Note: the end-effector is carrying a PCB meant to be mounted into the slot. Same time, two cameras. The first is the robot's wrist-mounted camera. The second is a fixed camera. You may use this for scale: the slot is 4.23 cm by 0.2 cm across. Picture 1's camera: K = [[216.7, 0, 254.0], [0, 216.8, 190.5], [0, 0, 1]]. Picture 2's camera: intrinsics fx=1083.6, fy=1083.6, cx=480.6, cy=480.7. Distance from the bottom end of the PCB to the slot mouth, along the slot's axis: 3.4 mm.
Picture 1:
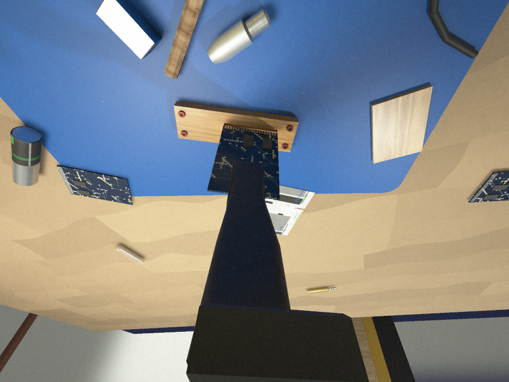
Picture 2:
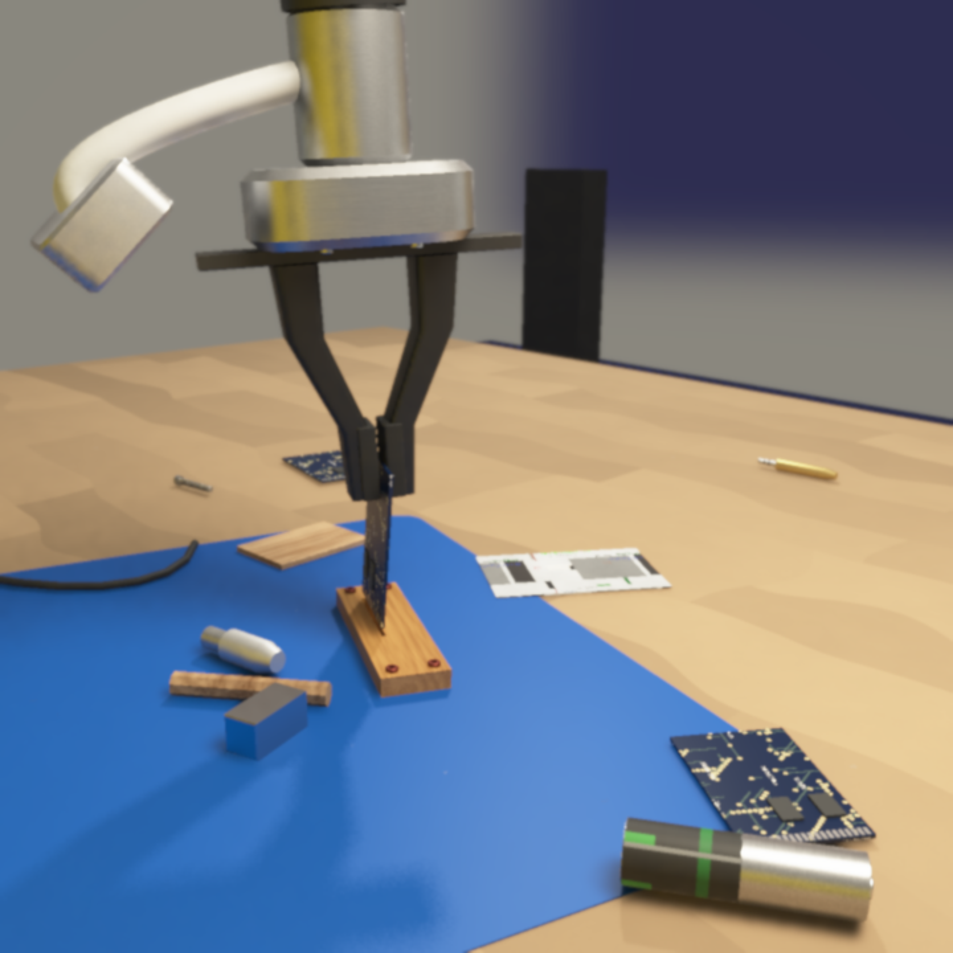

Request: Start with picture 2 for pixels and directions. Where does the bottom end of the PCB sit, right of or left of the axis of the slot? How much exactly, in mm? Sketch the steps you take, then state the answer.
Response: Tip at (372, 608), slot at (373, 616)
Gap along the axis ≈ 3.4 mm
Pushed straight in, it lands at (372, 616)
Its miss has a component of 0.3 px left
Scale that way ≈ 2.35 px/mm
Offset = 0.3 / 2.35 = 0.1 mm
=> Left, 0.1 mm
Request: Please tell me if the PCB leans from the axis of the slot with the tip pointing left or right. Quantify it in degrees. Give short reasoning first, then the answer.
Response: Tip at (372, 608)
50 mm back along its center line: (379, 496)
If it were straight, that would be at (370, 496)
The difference has a component of 8.3 px right
At about 2.43 px/mm, that's 8.3 / 2.43 = 3.4 mm
Its tail end leans asin(3.4 / 50) = 4° that way, so its tip points left
=> Left, 4 deg
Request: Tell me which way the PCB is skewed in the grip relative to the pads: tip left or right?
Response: Left
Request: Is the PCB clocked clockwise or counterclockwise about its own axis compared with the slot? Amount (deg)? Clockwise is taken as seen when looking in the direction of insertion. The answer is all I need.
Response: Clockwise, 1 deg
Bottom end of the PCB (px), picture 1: (250, 129)
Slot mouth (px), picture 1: (250, 127)
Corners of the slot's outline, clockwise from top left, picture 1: (223, 122), (277, 130), (277, 132), (223, 125)
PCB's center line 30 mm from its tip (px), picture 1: (248, 155)
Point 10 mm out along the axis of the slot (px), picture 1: (250, 134)
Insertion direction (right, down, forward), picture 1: [0.03, -0.72, 0.70]
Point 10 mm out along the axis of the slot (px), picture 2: (372, 594)
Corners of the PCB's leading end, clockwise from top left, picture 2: (361, 591), (365, 590), (384, 628), (380, 628)
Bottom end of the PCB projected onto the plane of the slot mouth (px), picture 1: (250, 127)
